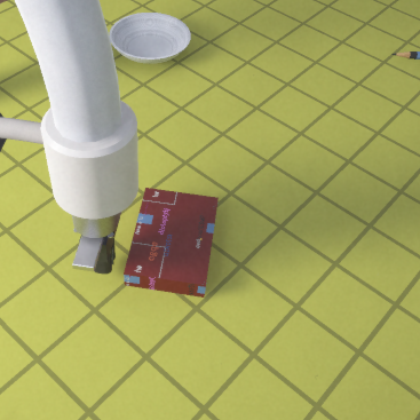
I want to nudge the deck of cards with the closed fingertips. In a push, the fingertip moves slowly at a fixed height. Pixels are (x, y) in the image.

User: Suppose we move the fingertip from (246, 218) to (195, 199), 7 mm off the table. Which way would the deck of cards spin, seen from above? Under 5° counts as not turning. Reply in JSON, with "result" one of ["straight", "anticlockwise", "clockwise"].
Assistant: {"result": "anticlockwise"}
